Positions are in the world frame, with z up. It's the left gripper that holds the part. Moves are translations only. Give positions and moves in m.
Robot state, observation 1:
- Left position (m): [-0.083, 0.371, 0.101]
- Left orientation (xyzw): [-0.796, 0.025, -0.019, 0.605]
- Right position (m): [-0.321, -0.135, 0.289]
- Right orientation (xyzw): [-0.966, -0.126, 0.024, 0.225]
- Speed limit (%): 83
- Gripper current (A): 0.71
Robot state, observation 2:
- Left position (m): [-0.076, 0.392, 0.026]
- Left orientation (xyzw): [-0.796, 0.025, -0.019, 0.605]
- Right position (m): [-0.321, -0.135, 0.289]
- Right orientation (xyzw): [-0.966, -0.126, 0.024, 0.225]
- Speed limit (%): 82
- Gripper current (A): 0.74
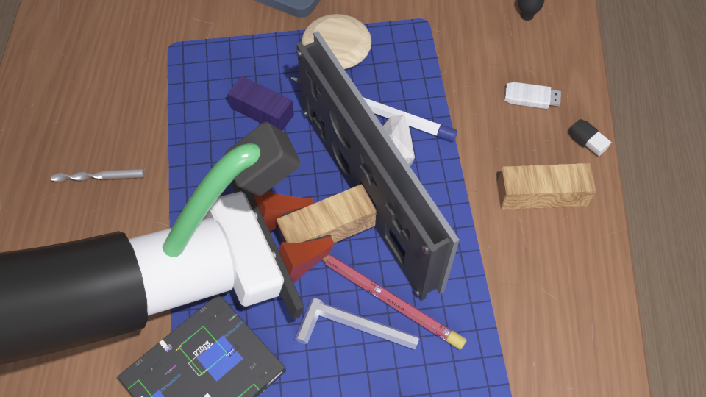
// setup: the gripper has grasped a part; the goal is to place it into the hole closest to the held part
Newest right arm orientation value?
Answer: [-0.966, -0.126, 0.024, 0.225]
